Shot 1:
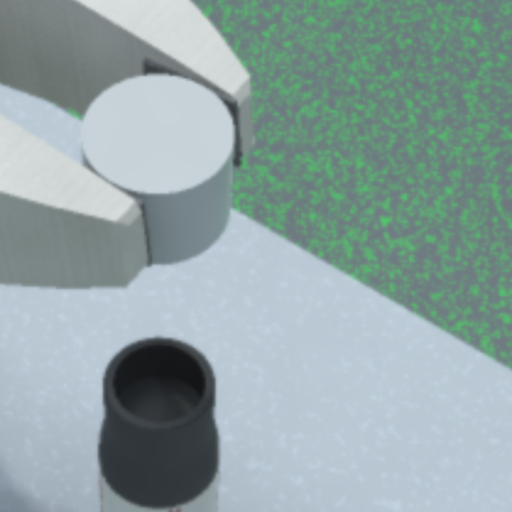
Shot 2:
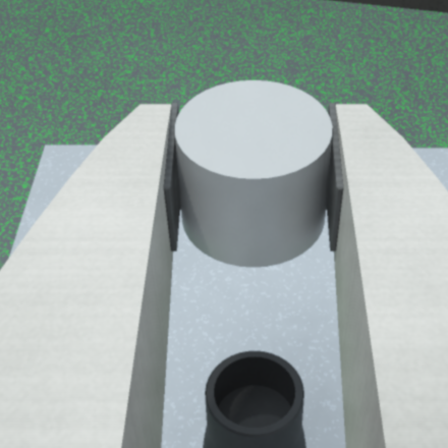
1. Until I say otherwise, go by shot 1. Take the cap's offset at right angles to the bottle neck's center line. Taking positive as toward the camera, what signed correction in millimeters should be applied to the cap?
+0.7 mm
